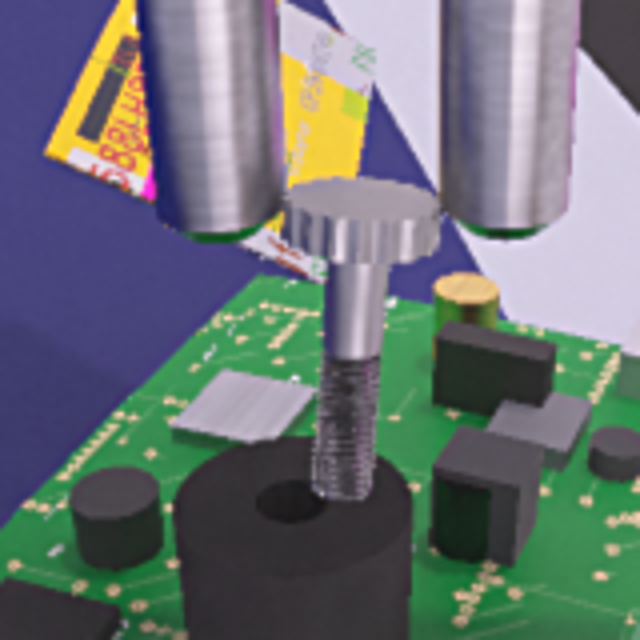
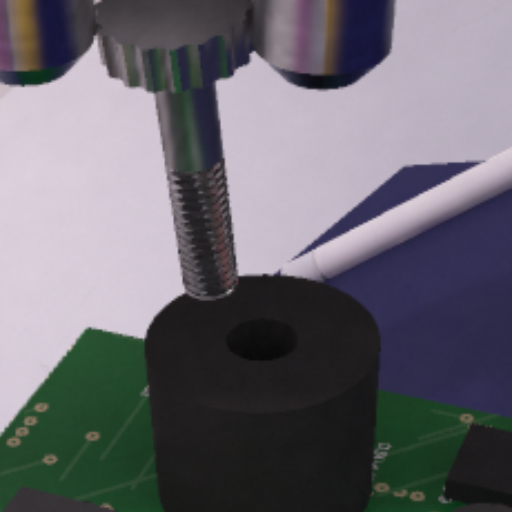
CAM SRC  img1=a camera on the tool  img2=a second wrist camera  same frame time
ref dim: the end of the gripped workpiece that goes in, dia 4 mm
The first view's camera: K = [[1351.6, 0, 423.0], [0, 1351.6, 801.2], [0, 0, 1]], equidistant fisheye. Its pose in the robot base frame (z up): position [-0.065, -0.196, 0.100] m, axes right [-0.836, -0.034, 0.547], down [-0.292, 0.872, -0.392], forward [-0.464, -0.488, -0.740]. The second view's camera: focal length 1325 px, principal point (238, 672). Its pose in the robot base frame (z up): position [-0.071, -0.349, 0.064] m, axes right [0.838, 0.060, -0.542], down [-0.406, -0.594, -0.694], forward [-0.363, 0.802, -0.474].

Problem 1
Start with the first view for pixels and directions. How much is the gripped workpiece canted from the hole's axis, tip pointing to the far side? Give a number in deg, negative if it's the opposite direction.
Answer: -6
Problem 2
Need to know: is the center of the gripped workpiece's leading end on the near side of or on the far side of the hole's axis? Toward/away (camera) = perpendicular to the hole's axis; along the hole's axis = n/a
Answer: Near side
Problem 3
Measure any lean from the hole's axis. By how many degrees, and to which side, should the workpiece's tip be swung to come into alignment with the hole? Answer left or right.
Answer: 4 degrees, right
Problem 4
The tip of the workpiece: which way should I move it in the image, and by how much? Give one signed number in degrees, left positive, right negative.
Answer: -4°
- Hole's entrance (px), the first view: (292, 501)
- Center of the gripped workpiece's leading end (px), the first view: (342, 488)
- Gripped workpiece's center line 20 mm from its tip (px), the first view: (362, 202)
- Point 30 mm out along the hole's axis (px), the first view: (279, 90)
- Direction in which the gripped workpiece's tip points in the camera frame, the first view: [-0.09, 0.74, 0.67]
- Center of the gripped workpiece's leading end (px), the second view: (211, 284)
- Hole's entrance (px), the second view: (262, 339)
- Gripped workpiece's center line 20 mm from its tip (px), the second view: (174, 9)
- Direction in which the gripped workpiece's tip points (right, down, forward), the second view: [0.09, 0.57, 0.82]
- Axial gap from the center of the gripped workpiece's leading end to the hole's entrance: 3 mm
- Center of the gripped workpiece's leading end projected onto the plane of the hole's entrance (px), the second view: (213, 320)
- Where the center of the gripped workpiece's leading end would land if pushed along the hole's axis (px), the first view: (342, 523)
